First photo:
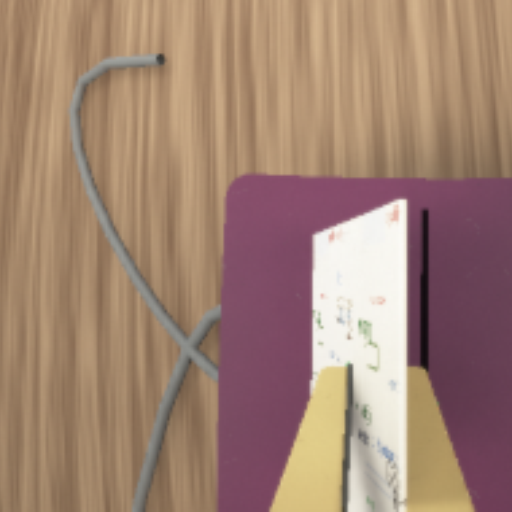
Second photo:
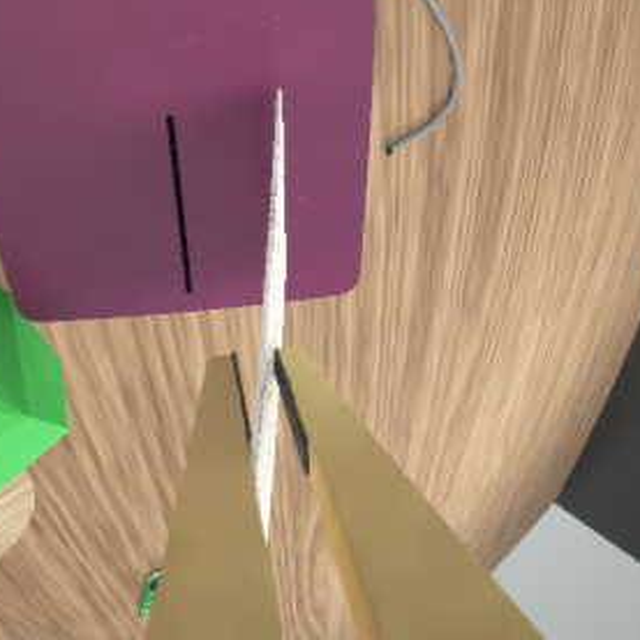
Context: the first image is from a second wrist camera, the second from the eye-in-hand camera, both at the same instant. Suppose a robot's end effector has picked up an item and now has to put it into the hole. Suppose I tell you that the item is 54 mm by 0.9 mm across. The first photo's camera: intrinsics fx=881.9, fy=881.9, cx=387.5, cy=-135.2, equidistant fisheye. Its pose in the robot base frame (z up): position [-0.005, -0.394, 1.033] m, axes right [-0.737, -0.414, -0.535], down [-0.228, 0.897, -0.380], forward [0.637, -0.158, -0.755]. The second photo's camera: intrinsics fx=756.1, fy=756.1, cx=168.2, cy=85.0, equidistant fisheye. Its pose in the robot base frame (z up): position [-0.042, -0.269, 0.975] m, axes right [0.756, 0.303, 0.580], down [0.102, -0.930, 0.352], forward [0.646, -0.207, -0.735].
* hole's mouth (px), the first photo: [424, 328]
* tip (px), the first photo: [314, 353]
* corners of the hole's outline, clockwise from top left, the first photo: [421, 212], [428, 212], [427, 442], [419, 442]
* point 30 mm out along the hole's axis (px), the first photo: [435, 338]
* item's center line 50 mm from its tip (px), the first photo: [353, 376]
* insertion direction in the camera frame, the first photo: [-0.03, 0.44, 0.90]
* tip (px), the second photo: [282, 188]
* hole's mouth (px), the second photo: [180, 212]
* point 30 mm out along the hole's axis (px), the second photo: [186, 302]
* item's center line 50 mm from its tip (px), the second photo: [272, 359]
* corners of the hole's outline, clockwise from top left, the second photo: [166, 118], [173, 117], [192, 291], [186, 291]
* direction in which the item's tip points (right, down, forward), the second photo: [0.15, -0.52, 0.84]
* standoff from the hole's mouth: 2.6 mm
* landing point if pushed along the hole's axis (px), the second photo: [280, 182]
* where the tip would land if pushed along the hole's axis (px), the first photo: [314, 352]
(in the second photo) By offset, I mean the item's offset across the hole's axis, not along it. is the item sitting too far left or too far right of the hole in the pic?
too far right
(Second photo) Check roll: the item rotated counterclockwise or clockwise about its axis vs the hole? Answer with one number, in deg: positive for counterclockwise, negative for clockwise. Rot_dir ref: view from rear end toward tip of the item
1
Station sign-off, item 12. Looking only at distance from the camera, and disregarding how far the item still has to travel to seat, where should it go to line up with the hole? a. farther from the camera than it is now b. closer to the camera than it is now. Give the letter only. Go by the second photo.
a
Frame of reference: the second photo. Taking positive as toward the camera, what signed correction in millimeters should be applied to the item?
-4.3 mm
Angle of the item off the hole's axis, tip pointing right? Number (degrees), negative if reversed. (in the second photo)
10
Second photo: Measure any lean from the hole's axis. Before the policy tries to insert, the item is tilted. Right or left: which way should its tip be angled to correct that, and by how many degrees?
Left, 10 degrees
